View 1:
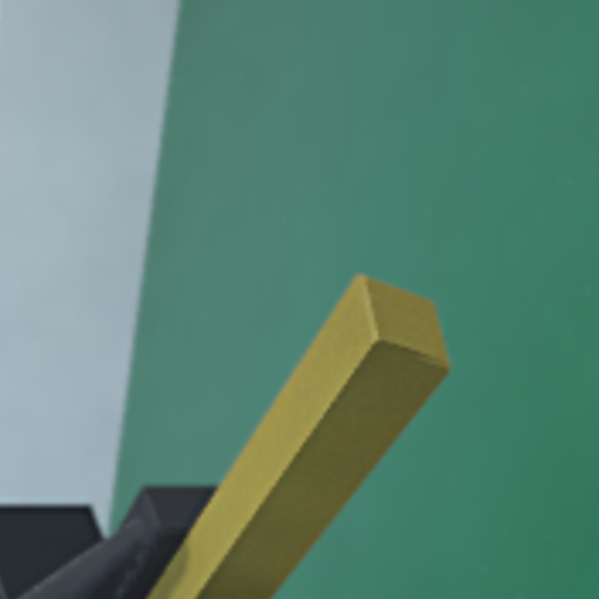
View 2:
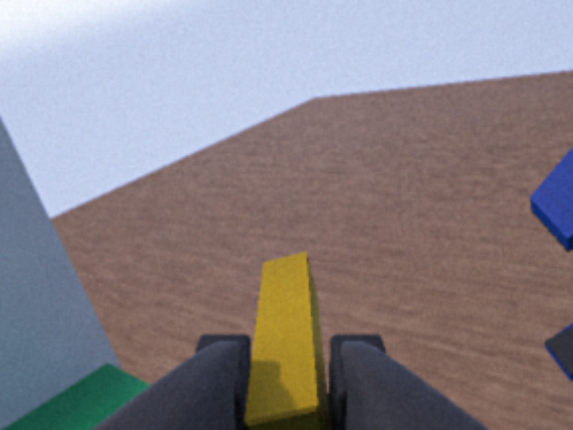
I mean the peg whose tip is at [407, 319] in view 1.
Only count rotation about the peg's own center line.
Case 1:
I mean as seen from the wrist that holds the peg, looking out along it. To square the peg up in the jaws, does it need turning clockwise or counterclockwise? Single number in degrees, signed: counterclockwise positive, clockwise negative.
-15
